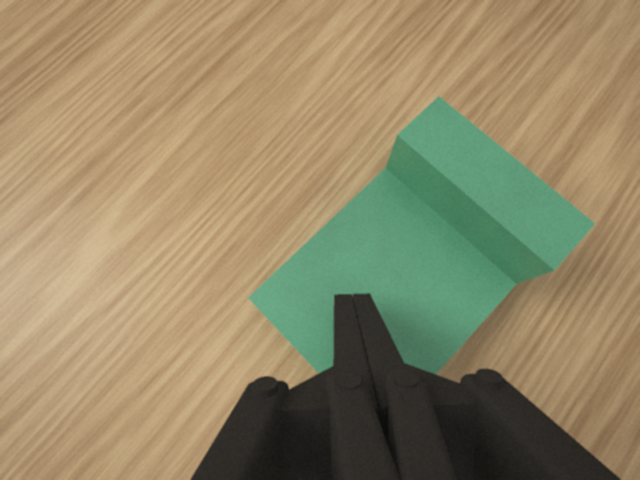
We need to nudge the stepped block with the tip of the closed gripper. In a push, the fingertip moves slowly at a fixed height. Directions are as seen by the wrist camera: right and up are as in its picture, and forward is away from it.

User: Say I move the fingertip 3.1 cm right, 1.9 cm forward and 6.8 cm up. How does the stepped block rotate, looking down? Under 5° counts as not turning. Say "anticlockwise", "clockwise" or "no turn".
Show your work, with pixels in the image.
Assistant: The push goes from (352, 319) to (435, 112).
In the image, it goes mostly up.
The center of mass is at (420, 251). Projected to the push's height, it's at (428, 243).
The push's line passes left of the center of mass.
Pushing up, left of the center of mass, turns it clockwise.
Answer: clockwise

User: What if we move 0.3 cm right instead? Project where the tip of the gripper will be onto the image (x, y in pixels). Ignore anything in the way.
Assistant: (362, 319)

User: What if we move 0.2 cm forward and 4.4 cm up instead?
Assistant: (351, 173)

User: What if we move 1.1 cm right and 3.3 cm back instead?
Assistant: (413, 348)

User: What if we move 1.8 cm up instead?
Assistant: (352, 259)

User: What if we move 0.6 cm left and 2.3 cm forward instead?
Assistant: (330, 305)
